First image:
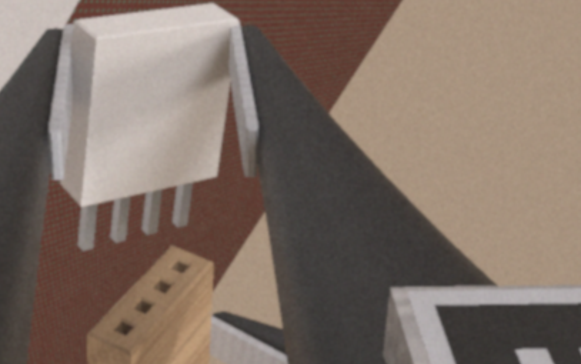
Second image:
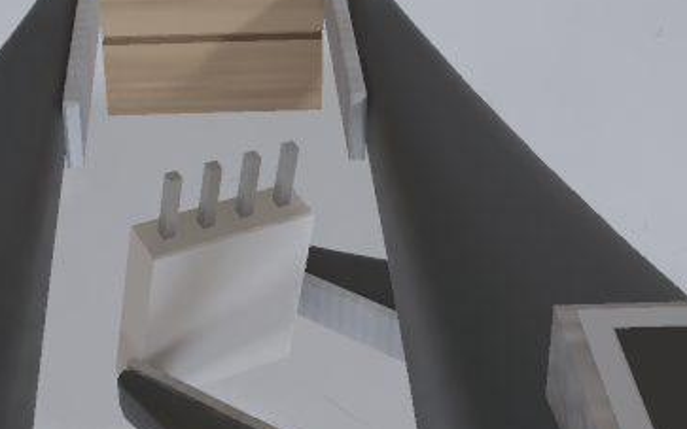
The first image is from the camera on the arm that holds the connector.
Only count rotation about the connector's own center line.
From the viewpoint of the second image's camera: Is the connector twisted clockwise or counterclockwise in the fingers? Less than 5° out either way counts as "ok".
Clockwise
